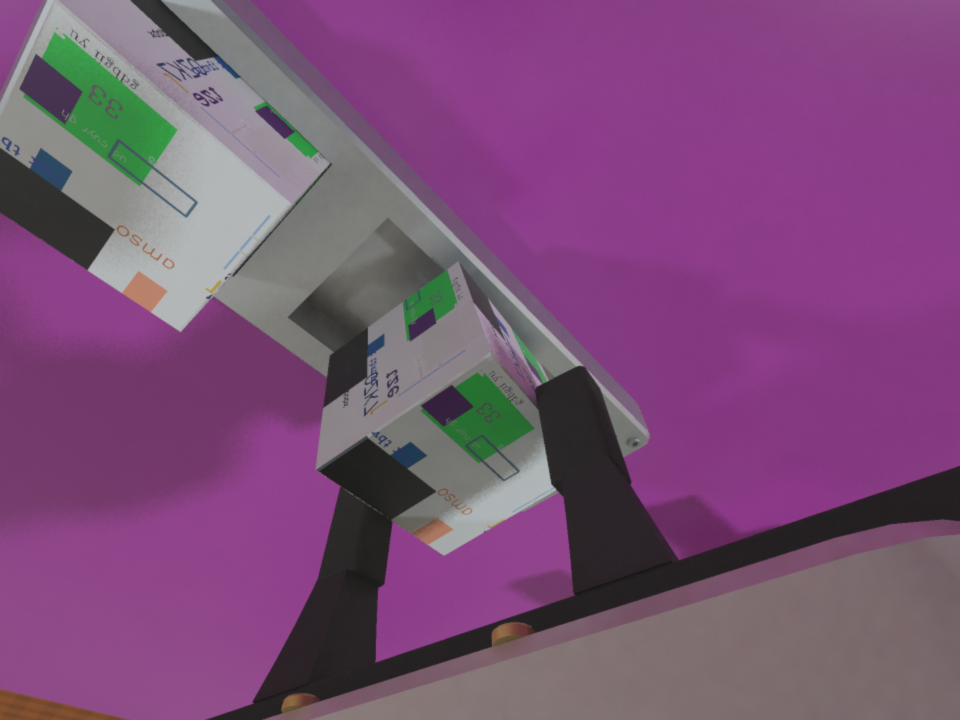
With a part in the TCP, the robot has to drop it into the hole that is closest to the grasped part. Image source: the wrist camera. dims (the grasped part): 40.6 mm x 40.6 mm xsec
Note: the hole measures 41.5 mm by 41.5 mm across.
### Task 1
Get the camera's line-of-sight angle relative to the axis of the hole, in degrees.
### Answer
32.9°
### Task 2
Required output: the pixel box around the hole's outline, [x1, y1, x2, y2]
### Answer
[287, 217, 501, 402]
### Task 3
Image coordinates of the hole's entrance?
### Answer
(394, 321)
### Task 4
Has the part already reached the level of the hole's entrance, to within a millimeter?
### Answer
no
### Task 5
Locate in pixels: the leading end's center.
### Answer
(441, 360)
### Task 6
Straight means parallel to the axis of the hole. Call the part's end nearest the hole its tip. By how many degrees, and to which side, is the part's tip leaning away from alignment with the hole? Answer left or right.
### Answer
9.9 degrees, left
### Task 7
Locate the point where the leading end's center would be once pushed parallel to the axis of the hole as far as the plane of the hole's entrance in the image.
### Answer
(443, 341)
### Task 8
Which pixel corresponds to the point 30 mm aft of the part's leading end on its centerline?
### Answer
(457, 437)
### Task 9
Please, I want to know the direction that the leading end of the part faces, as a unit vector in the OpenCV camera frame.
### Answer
[-0.18, -0.56, 0.81]
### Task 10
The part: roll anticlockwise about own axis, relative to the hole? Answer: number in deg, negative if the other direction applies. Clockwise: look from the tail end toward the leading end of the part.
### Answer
-8.3
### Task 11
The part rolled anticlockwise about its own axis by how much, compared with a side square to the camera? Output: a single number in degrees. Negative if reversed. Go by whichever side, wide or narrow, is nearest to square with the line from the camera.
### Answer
27.4
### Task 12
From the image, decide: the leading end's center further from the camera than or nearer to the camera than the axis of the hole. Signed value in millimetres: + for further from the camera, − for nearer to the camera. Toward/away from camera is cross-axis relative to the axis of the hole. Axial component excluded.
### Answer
3.6
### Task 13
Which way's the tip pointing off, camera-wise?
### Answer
Away from the camera.
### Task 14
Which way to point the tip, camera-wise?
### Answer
Toward the camera.
